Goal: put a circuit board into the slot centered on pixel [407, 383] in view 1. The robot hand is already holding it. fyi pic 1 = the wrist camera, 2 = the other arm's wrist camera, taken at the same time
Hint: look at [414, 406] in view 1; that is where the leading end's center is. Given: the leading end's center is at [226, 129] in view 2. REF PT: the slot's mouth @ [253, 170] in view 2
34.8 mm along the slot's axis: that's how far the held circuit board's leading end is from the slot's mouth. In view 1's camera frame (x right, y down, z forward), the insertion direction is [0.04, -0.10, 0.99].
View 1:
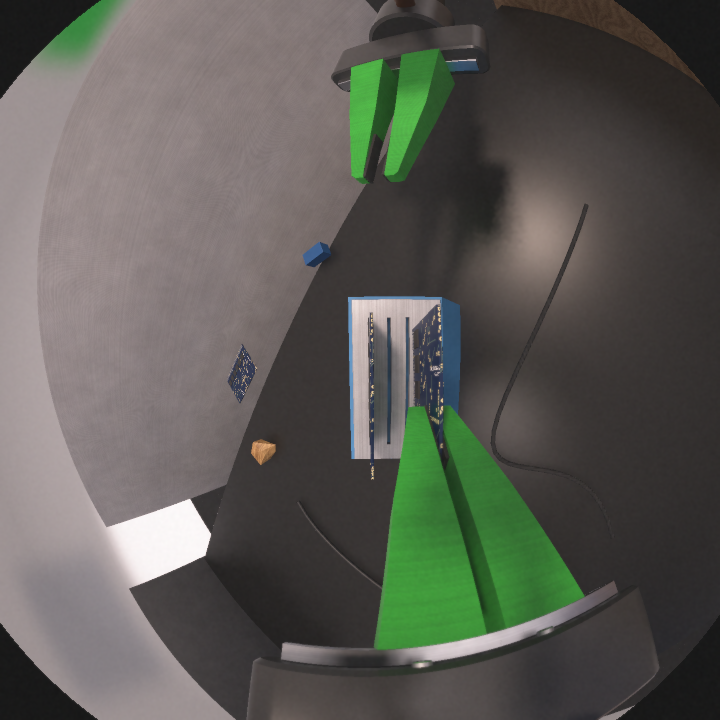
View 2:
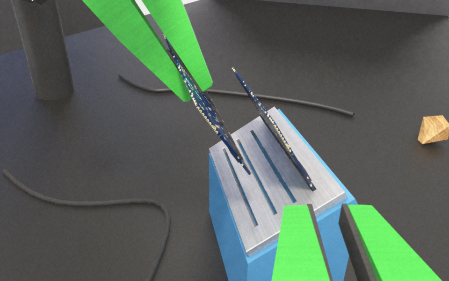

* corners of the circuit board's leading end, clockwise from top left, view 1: [412, 333], [414, 333], [415, 476], [412, 476]
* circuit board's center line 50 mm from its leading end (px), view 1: [435, 418]
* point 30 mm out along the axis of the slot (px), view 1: [414, 392]
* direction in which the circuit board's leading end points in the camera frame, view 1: [0.03, 0.07, 1.00]
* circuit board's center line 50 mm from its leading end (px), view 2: [186, 75]
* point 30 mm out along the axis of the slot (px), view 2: [232, 140]
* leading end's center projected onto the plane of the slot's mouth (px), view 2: [250, 164]
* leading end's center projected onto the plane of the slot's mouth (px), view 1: [406, 394]
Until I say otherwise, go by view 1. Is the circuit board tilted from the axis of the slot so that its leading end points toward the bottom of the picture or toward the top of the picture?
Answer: down
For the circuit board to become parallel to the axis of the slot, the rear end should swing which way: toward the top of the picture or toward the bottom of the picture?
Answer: down
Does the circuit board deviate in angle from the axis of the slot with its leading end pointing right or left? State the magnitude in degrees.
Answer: left, 0.5°
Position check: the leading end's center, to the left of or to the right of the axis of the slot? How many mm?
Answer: left, 0.3 mm
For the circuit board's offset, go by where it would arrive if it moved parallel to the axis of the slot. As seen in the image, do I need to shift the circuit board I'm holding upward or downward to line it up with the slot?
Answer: upward
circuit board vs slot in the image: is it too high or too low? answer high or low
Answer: low
